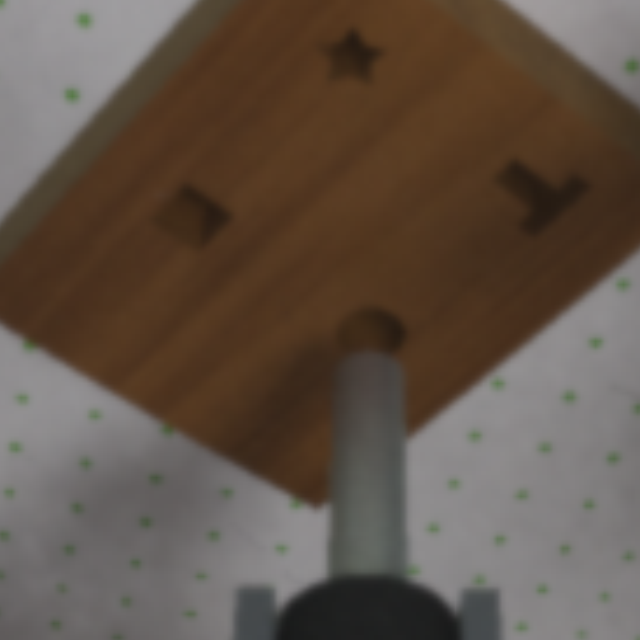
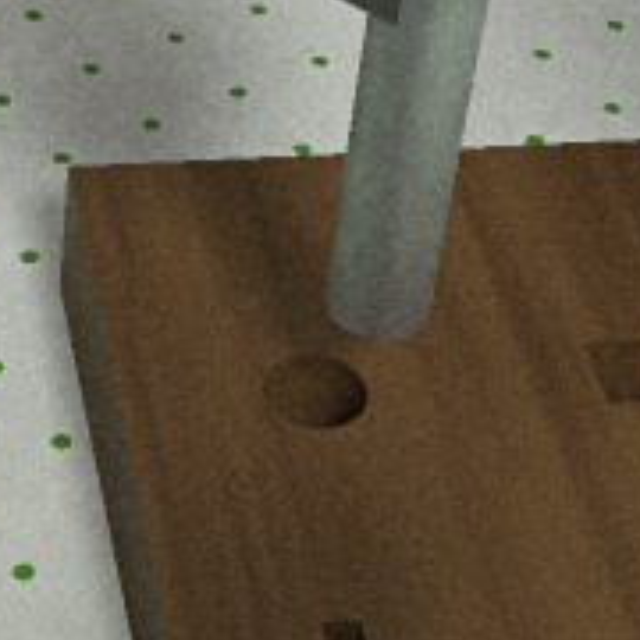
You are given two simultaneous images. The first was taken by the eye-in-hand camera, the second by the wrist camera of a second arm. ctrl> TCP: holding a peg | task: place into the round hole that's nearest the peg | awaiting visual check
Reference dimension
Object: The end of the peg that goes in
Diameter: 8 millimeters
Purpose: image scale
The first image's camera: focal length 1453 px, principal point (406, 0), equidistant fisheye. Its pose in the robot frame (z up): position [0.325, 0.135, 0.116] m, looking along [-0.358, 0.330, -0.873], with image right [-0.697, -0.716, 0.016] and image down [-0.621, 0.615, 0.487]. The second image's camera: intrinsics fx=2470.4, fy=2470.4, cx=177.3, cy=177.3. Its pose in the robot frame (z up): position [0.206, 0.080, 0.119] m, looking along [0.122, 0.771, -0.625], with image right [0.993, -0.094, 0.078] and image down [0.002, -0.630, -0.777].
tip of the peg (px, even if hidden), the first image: (368, 370)
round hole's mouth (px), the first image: (370, 334)
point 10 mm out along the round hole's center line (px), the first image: (370, 391)
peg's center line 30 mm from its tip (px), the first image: (367, 577)
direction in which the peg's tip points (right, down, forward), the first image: [-0.02, -0.49, 0.87]
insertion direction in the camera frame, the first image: [-0.02, -0.49, 0.87]
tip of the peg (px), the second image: (374, 314)
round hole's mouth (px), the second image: (315, 391)
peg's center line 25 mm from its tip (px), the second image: (420, 48)
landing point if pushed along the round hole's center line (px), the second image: (357, 414)
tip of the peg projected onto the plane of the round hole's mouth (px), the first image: (369, 309)
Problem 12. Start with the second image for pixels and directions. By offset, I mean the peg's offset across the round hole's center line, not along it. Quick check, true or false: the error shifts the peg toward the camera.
True
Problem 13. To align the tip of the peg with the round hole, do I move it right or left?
left
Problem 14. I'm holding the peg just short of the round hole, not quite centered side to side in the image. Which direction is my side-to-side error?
Rightward.
